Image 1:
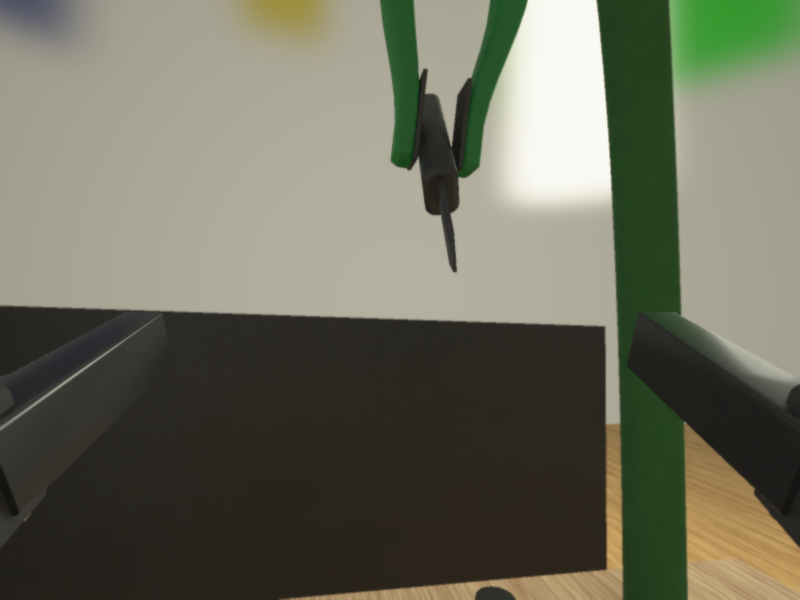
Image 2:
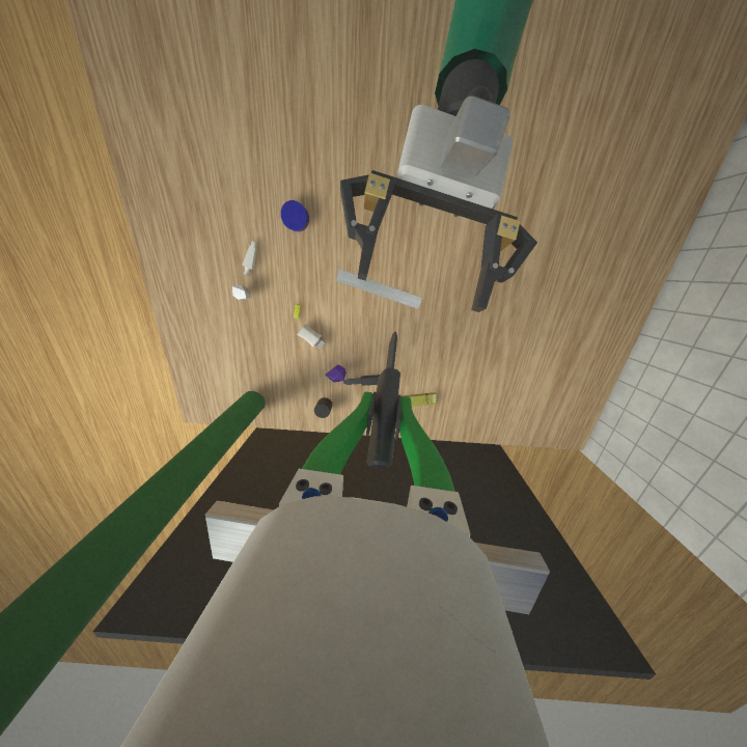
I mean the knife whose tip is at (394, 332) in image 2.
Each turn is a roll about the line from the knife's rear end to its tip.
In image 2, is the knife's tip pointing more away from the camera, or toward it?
away
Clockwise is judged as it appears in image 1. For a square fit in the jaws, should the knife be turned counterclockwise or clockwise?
clockwise
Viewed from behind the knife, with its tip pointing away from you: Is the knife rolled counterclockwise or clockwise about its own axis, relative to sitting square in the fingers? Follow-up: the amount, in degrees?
clockwise, 19 degrees
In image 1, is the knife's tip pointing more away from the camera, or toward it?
toward
